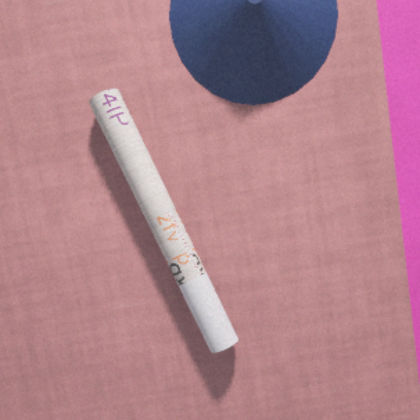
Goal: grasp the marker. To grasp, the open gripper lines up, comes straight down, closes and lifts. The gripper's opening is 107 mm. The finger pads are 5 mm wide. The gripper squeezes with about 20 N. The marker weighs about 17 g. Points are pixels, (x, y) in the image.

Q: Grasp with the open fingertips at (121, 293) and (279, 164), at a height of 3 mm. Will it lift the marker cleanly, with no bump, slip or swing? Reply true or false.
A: true
